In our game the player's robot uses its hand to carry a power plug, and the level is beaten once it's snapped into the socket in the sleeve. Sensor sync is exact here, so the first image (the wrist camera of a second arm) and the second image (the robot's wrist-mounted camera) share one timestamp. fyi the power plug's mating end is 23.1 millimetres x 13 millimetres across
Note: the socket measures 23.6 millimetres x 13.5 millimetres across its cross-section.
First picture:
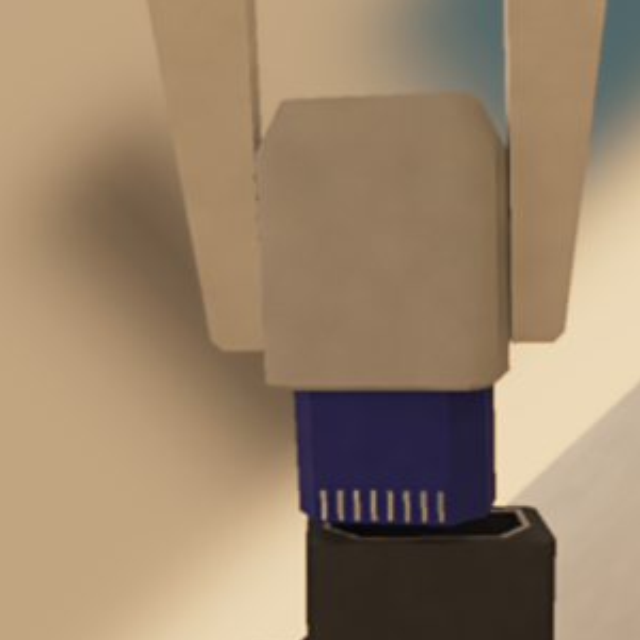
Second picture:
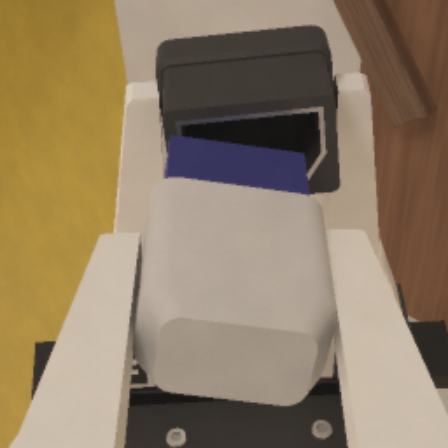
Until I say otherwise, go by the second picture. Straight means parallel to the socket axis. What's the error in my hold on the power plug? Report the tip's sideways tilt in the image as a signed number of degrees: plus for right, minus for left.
2°

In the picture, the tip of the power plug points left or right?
right

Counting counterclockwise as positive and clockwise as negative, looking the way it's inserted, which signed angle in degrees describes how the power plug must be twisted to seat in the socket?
15°

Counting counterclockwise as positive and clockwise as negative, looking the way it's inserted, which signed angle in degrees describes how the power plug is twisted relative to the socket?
-15°

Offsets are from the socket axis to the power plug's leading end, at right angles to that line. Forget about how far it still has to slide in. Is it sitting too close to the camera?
No

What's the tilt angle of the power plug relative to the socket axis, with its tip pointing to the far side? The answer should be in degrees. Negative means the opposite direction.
0

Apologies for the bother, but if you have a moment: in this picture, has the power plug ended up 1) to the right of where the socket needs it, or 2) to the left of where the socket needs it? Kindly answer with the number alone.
2

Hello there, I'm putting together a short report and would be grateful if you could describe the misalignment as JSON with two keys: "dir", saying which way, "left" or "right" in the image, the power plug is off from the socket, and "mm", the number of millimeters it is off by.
{"dir": "left", "mm": 4.1}

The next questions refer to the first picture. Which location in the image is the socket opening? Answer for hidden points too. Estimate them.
(426, 524)

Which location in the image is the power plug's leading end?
(394, 511)

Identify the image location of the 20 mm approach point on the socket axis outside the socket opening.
(427, 362)

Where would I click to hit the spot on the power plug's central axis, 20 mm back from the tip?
(389, 346)

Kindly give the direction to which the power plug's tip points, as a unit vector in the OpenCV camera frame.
[0.03, 0.98, 0.19]

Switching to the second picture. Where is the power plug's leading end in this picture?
(231, 175)

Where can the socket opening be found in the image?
(252, 152)

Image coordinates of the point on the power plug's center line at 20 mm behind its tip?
(232, 242)

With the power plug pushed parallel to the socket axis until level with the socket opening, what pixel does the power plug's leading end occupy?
(231, 168)

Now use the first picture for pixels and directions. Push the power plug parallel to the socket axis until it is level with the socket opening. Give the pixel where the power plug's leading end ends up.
(394, 529)

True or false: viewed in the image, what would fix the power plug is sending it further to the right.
True

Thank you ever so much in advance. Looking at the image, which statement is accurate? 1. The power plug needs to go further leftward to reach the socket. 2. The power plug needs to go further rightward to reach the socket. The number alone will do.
2
